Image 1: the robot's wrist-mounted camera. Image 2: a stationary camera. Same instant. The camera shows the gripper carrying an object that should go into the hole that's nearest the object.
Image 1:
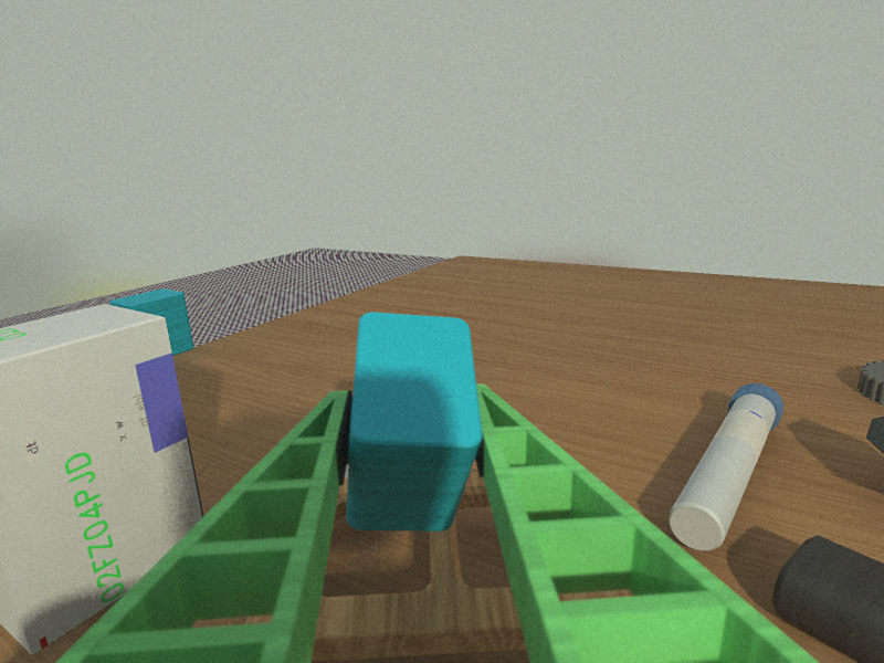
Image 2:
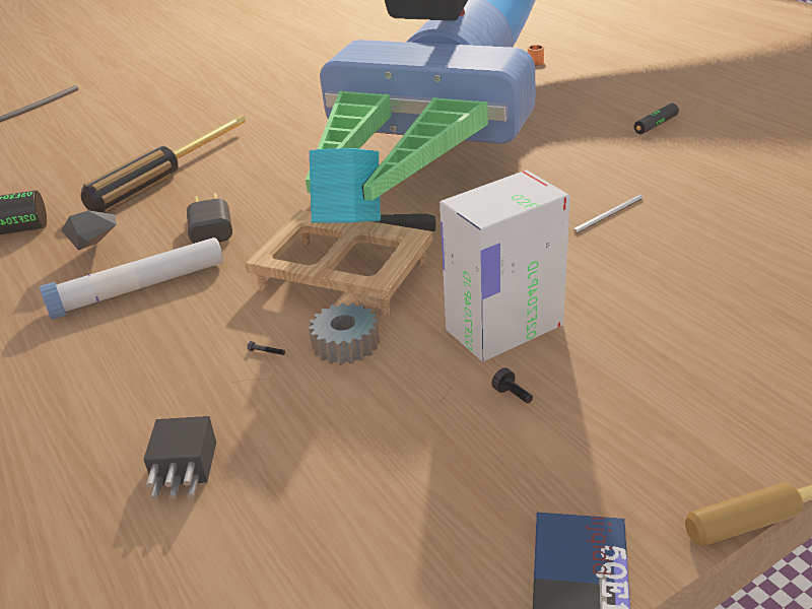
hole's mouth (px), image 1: [377, 536]
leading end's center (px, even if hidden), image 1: [400, 465]
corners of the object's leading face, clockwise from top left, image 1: [356, 408], [444, 412], [451, 530], [347, 528]
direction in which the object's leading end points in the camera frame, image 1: [-0.14, 0.70, 0.70]
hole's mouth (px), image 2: [364, 252]
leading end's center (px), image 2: [346, 221]
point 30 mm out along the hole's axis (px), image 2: [359, 207]
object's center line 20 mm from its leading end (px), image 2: [345, 186]
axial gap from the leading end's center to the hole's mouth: 20.8 mm
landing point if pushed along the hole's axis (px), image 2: [350, 252]
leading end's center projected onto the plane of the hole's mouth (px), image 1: [404, 528]
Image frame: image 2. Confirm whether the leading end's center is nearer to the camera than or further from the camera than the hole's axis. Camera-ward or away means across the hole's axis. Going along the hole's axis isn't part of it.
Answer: further
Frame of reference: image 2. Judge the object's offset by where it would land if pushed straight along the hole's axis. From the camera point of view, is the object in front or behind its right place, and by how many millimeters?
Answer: Behind, 1.5 mm
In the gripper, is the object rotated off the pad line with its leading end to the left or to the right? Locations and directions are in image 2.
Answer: right
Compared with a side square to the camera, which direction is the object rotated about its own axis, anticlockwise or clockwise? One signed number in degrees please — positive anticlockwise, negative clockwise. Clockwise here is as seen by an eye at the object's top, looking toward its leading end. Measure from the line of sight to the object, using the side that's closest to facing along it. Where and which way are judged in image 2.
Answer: -26
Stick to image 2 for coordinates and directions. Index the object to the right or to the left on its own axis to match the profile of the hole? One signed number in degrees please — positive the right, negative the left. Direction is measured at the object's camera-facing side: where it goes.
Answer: -2
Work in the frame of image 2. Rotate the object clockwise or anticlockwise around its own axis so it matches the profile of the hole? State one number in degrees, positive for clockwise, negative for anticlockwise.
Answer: 2
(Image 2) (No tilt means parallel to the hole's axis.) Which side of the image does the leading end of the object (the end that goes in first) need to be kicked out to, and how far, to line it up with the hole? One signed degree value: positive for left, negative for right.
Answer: -5°
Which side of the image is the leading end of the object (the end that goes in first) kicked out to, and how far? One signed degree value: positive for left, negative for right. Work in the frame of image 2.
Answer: 5°
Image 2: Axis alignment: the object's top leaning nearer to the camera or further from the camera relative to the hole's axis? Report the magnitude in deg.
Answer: 29° further
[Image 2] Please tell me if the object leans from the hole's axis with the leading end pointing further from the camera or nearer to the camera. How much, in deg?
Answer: 29° nearer
